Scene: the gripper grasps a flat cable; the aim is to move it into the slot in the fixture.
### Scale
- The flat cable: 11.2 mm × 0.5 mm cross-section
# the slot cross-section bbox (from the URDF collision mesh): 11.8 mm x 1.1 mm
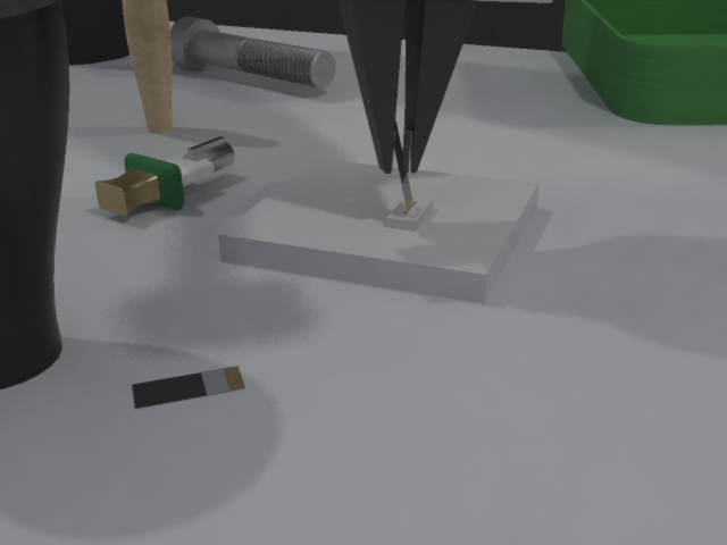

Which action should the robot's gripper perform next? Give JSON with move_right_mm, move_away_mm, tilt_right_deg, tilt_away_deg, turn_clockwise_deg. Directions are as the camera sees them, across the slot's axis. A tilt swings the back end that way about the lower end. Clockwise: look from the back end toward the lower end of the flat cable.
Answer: {"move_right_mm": 0.2, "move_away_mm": 5.1, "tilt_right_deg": 11, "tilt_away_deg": -3, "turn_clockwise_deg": 11}
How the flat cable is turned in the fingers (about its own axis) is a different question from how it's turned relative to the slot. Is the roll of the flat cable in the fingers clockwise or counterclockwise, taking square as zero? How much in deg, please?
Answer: 23° clockwise
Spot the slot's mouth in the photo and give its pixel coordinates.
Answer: (410, 207)
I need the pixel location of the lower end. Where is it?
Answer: (410, 206)
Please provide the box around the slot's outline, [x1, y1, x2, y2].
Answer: [403, 200, 417, 213]
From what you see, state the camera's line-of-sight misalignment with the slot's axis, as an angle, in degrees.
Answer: 68
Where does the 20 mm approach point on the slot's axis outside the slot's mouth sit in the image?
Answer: (410, 151)
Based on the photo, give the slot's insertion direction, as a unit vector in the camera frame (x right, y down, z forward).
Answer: [0.02, 0.89, 0.45]
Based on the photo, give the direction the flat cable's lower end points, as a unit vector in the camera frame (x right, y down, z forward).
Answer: [0.21, 0.90, 0.38]
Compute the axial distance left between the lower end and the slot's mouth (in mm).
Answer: 2.5
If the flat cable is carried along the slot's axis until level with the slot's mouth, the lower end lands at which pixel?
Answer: (410, 212)
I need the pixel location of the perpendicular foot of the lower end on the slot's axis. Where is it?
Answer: (410, 200)
